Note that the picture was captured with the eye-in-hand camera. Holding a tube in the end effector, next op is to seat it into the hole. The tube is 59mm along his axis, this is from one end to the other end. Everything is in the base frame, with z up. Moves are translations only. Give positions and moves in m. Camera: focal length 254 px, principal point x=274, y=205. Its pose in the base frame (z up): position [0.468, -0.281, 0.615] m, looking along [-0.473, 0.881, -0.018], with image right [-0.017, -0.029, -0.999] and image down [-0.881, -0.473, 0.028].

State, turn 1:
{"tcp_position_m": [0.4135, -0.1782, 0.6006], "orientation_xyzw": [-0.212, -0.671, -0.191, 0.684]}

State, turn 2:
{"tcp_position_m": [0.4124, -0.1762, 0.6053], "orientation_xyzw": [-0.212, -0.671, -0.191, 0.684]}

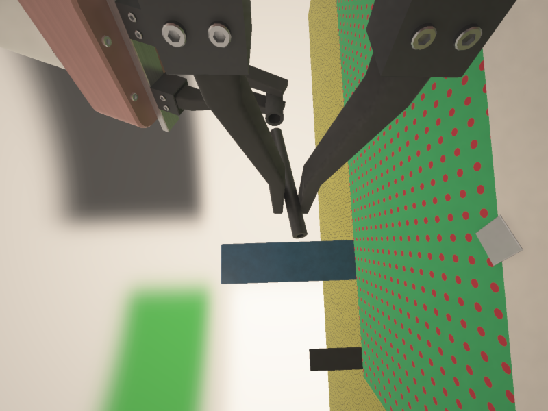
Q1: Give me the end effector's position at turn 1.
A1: [0.4135, -0.1782, 0.6006]
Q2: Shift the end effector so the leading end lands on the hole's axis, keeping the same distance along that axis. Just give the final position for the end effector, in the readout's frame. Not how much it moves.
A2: [0.4136, -0.1770, 0.6060]
